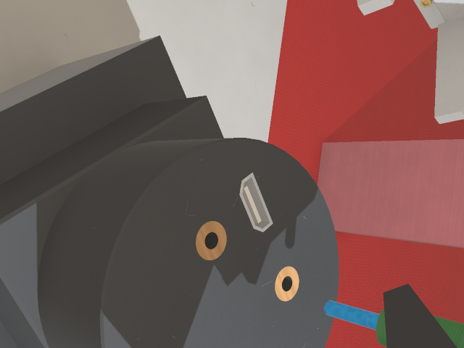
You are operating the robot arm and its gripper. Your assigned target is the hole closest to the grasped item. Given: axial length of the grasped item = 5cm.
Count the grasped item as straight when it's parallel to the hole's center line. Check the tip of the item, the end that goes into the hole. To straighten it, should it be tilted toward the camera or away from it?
Away from it
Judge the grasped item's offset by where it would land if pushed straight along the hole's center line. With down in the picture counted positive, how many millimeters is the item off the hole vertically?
3.5 mm
